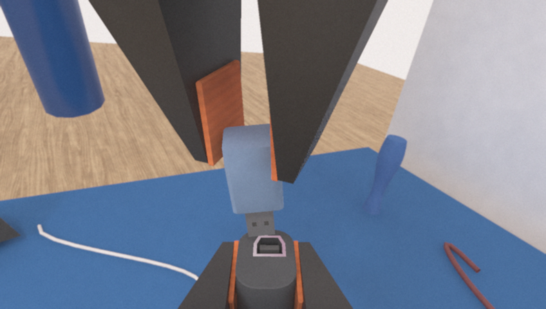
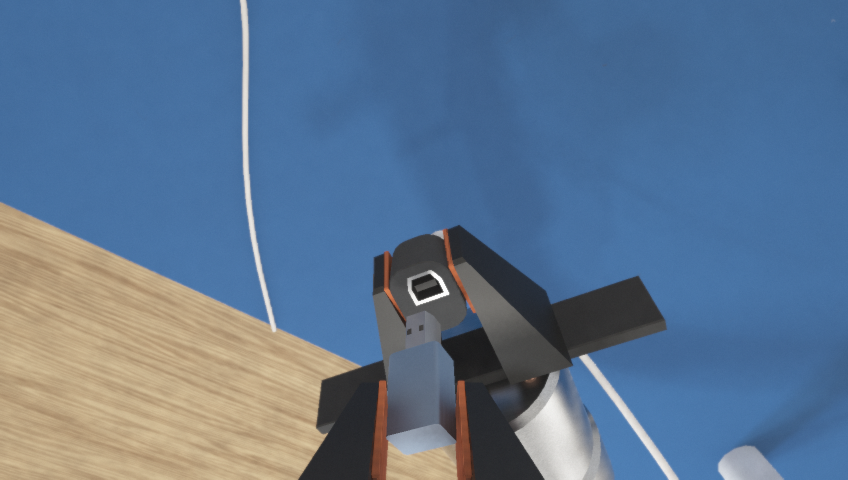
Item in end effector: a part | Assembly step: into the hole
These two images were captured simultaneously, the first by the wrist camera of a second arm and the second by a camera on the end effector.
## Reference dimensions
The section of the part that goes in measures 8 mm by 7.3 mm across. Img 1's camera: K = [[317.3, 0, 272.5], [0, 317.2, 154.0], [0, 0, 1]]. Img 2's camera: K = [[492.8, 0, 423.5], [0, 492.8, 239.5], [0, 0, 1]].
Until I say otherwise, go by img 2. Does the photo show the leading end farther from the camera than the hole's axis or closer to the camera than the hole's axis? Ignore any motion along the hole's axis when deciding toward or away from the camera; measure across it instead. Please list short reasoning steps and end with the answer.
Img 2: leading end at (421, 320), hole at (425, 287)
Img 1: leading end at (261, 226), hole at (269, 245)
Let g be the gap along the axis, d the offset away from img 2's camera, and s the offset to the right in img 2
s ≈ -1.1 mm
In img 2 it looks 9.2 mm out along the axis: 0.57 g + 0.82 d + 0.01 s = 9.2
In img 1 it looks 5.6 mm out along the axis: 0.73 g - 0.62 d - 0.27 s = 5.6
Solving: g = 10.6 mm, d = 3.9 mm
Final answer: farther
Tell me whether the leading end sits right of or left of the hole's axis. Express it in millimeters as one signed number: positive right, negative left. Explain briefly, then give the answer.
Leading end at (421, 320), hole at (425, 287)
Gap along the axis ≈ 10.5 mm
Pushed straight in, it lands at (422, 298)
Its miss has a component of 3.8 px left
Scale that way ≈ 3.43 px/mm
Offset = 3.8 / 3.43 = 1.1 mm
Final answer: -1.1
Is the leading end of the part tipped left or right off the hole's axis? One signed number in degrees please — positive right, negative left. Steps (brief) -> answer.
Leading end at (421, 320)
30 mm back along its center line: (421, 423)
If it were straight, that would be at (420, 406)
The difference has a component of 1.1 px right
At about 4.44 px/mm, that's 1.1 / 4.44 = 0.2 mm
Its tail end leans asin(0.2 / 30) = 0° that way
Final answer: 0
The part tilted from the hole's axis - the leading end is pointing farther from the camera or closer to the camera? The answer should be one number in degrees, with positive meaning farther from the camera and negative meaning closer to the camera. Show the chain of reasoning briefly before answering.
If it were straight, the part would be seen about 39° from end-on
It's seen about 50° from end-on
Its tail end leans 50 - 39 = 11° farther from the camera, so its leading end points closer to the camera
Final answer: -11
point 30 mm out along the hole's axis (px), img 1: (270, 166)
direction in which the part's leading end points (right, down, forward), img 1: [0.06, 0.79, 0.61]
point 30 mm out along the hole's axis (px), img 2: (425, 359)
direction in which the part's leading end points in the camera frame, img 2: [0.00, -0.66, 0.75]
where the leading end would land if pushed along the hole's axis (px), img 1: (261, 252)
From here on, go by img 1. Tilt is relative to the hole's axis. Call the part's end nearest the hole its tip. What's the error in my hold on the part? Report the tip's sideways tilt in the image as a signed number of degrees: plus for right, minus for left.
4°
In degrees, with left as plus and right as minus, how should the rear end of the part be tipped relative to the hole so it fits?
-4°
